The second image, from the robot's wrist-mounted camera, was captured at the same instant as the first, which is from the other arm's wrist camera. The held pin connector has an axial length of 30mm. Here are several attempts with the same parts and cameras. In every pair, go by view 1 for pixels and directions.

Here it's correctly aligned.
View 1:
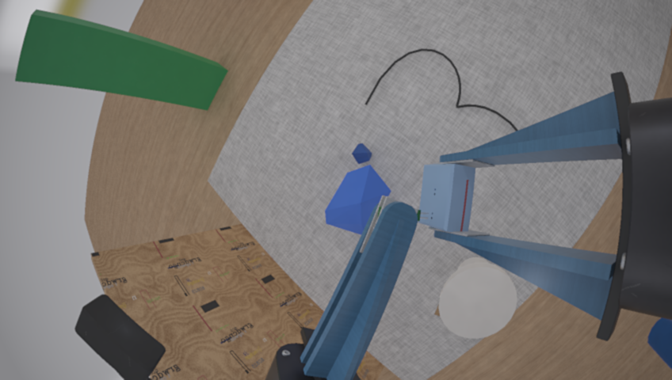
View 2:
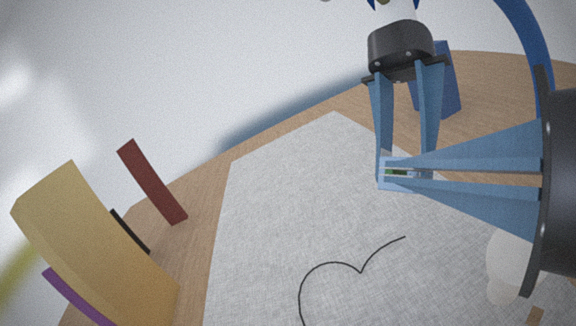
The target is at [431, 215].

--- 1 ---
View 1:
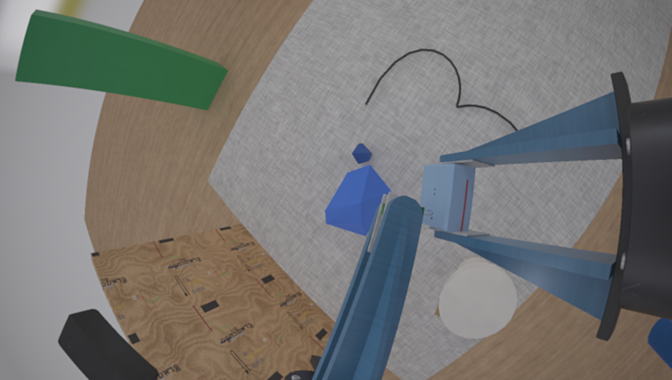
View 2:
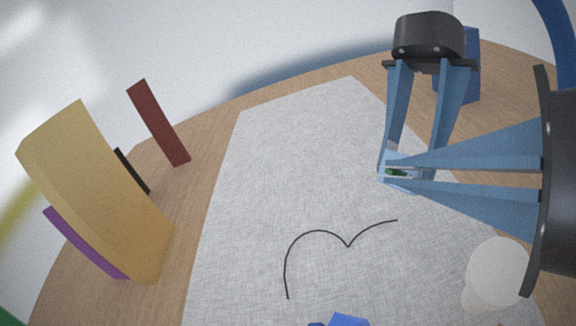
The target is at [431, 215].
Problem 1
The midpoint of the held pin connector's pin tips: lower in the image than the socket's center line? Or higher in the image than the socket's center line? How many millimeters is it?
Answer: 2 mm higher
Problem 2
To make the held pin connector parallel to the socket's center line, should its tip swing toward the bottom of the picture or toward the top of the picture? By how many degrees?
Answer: 0°
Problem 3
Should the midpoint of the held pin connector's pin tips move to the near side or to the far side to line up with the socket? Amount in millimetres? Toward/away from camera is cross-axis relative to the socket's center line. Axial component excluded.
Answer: 0 mm
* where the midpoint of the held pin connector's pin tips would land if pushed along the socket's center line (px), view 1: [432, 212]
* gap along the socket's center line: 1 mm

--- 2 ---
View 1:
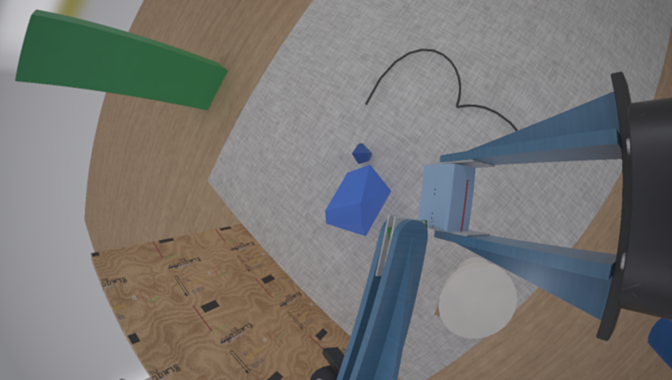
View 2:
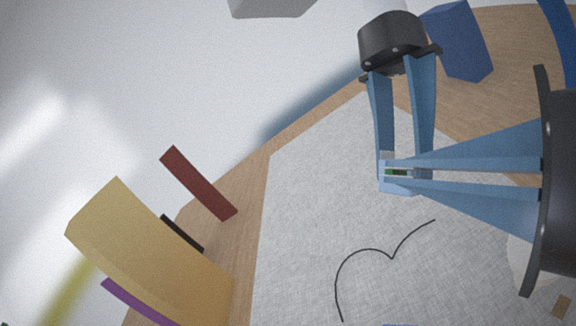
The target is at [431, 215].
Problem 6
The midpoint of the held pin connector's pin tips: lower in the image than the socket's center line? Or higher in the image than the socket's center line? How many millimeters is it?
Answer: 4 mm lower
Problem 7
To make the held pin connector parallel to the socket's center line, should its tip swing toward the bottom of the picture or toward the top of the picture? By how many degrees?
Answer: 12° down
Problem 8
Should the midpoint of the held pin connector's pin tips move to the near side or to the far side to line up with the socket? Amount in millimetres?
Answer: 3 mm to the far side
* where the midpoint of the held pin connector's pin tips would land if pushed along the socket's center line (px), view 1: [434, 223]
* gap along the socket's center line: 1 mm

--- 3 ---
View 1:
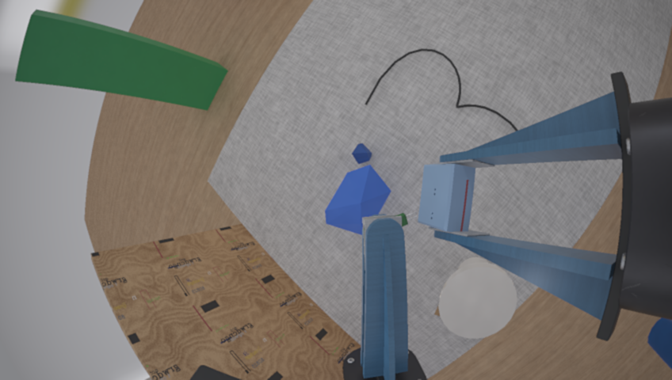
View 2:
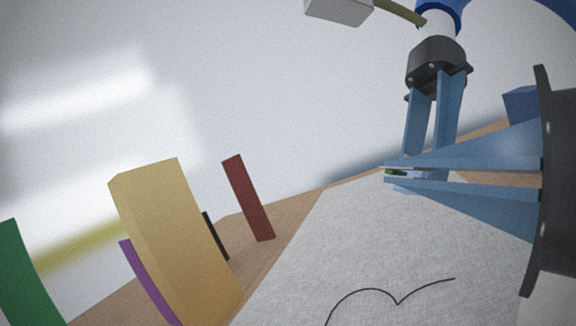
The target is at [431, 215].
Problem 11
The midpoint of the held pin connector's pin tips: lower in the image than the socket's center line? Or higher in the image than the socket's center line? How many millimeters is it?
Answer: 1 mm higher
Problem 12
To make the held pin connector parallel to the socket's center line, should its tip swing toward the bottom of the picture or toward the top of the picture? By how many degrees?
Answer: 25° down
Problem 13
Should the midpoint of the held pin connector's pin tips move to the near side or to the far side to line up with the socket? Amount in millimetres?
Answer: 3 mm to the near side
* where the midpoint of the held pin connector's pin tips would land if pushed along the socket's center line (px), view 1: [428, 214]
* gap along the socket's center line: 9 mm

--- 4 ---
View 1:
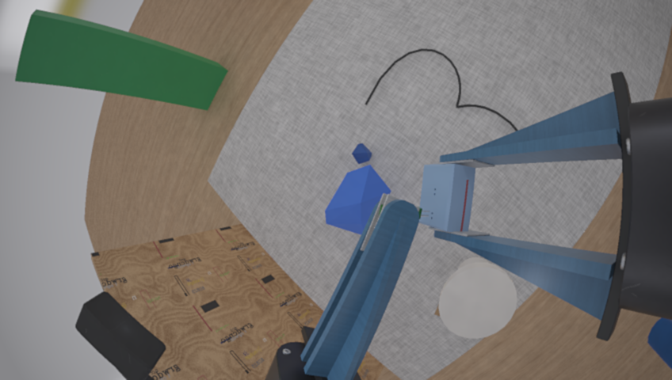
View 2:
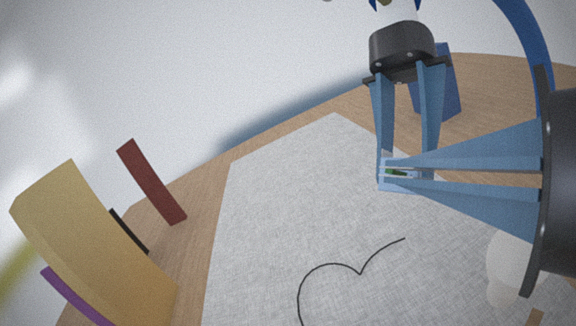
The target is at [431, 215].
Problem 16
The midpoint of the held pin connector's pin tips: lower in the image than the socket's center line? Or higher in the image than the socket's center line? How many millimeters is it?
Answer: 1 mm higher
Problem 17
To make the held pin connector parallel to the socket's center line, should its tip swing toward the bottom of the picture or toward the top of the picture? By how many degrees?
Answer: 0°
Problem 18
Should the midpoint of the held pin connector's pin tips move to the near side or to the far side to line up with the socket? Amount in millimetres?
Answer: 0 mm
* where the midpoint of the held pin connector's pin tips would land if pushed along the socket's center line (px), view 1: [432, 213]
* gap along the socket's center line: 2 mm

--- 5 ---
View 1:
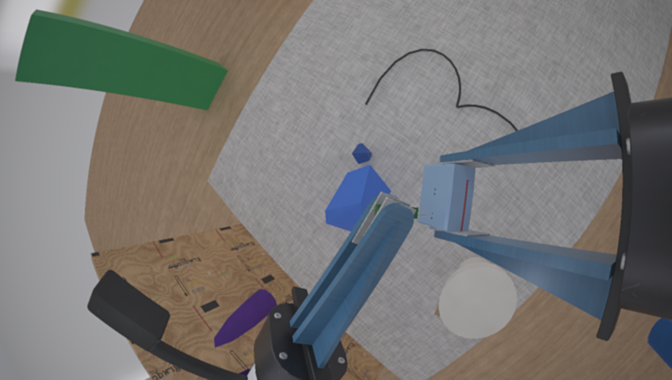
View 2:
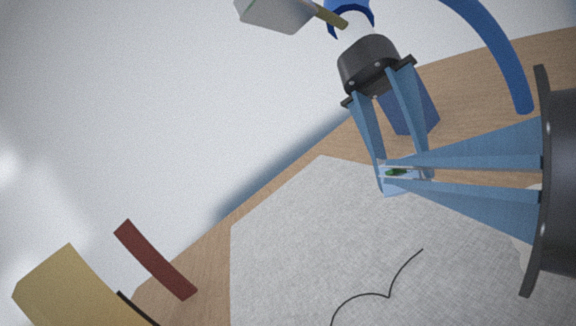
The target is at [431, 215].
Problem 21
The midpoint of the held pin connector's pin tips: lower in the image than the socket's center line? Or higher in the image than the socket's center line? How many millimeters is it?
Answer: 1 mm higher
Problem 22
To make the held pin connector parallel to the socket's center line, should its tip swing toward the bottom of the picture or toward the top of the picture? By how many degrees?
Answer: 0°
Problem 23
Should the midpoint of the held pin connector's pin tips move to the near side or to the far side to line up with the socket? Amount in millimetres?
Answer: 0 mm
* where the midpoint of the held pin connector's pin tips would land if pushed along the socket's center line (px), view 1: [432, 213]
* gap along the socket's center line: 4 mm
